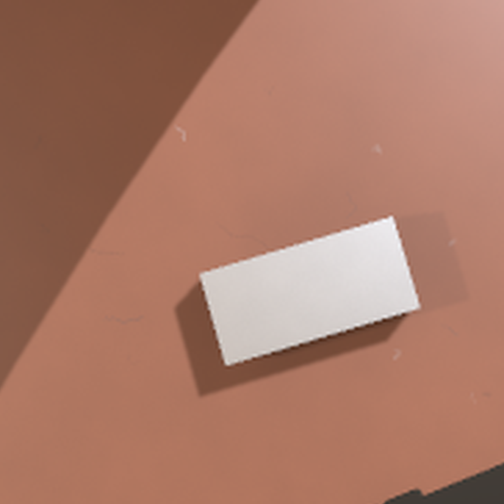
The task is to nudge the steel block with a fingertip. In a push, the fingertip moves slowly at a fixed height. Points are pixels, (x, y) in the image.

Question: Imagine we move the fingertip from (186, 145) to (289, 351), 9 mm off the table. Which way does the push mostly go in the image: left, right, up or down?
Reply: down

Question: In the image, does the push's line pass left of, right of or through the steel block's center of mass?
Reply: Left of it

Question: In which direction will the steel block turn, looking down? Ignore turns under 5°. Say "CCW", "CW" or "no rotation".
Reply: CCW
